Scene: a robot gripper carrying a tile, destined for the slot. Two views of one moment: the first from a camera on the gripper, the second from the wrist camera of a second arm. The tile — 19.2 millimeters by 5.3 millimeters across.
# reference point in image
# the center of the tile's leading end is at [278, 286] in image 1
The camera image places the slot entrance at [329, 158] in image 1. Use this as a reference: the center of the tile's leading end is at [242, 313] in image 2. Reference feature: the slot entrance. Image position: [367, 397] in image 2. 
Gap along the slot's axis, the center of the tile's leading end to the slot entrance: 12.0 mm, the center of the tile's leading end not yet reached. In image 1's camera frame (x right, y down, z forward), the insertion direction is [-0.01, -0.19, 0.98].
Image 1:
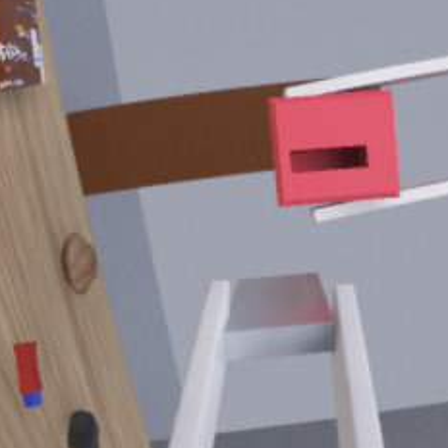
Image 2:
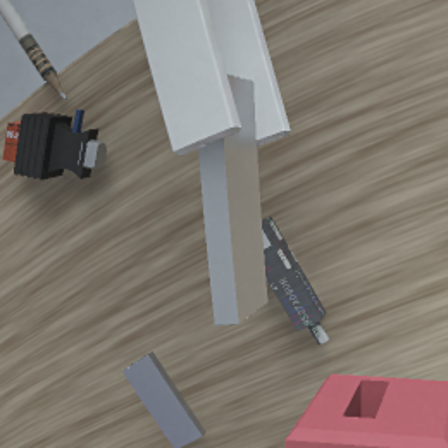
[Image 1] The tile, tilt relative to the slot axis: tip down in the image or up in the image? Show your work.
Tip at [278, 286]
50 mm back along its center line: [280, 340]
If it were straight, that would be at [275, 330]
The difference has a component of 10.7 px down in the image
At about 5.64 px/mm, that's 10.7 / 5.64 = 1.9 mm
Its back end leans asin(1.9 / 50) = 2° that way, so its tip points up in the image
So: up
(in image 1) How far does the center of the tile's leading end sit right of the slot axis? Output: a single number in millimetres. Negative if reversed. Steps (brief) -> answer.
Tip at [278, 286], slot at [329, 158]
Gap along the axis ≈ 12.0 mm
Pushed straight in, it lands at [279, 279]
Its miss has a component of 49.7 px left
Scale that way ≈ 3.91 px/mm
Offset = 49.7 / 3.91 = 12.7 mm
So: -12.7
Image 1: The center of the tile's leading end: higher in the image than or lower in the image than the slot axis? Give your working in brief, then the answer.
Tip at [278, 286], slot at [329, 158]
Gap along the axis ≈ 12.0 mm
Pushed straight in, it lands at [279, 279]
Its miss has a component of 121.0 px down in the image
Scale that way ≈ 3.88 px/mm
Offset = 121.0 / 3.88 = 31.2 mm
So: lower
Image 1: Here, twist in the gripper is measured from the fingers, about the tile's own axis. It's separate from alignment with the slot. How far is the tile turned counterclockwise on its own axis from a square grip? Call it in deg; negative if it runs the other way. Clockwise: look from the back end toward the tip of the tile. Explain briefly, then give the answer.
Across its tip, its midline runs from [239, 290] to [318, 282]
Square in the fingers, that would run from [239, 285] to [318, 287]
So it's rolled about 7° counterclockwise
So: 7
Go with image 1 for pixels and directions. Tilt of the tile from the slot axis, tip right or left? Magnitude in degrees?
1 degree left
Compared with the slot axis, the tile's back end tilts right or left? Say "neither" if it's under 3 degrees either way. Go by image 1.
neither
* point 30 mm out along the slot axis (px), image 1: [337, 154]
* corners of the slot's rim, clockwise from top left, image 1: [289, 150], [366, 144], [368, 167], [291, 173]
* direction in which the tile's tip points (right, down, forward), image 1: [-0.02, -0.22, 0.97]
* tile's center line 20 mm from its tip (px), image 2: [234, 222]
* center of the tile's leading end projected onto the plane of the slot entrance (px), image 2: [246, 365]
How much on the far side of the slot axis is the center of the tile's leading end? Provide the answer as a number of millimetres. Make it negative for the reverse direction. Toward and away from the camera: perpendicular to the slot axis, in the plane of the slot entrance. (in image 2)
22.8
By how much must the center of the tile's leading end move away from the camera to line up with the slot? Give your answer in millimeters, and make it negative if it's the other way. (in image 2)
-22.8
